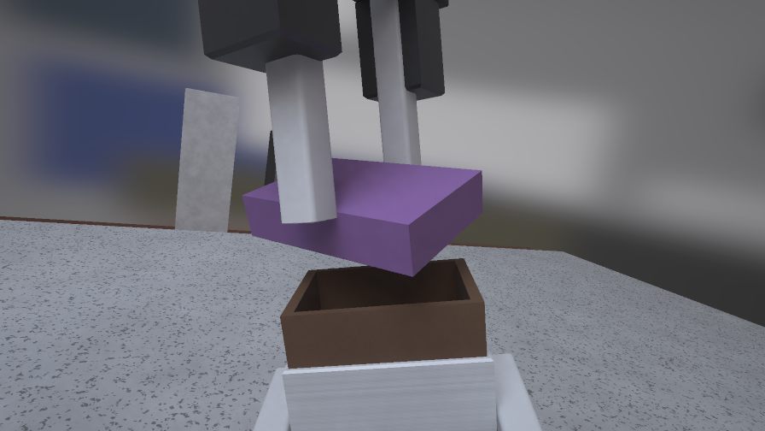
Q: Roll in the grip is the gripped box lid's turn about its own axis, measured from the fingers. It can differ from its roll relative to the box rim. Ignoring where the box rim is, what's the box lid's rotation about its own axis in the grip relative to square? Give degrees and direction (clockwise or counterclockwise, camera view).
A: 6° clockwise
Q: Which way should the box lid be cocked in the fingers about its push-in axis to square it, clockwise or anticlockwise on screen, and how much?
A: anticlockwise, 6°
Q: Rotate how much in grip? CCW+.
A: +6°
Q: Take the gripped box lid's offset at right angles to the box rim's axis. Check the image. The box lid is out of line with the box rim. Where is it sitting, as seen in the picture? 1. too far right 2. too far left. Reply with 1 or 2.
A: 2
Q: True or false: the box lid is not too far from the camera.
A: False
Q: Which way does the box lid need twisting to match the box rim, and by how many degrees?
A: Counterclockwise, 34°
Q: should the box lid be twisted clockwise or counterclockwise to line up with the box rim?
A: counterclockwise
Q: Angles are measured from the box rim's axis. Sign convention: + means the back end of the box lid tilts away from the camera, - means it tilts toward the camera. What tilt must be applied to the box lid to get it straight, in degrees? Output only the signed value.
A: +10
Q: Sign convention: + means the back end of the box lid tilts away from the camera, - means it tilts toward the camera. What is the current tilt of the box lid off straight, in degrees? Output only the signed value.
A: -10
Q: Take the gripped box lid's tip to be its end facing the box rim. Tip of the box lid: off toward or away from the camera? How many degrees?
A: Away, 10°
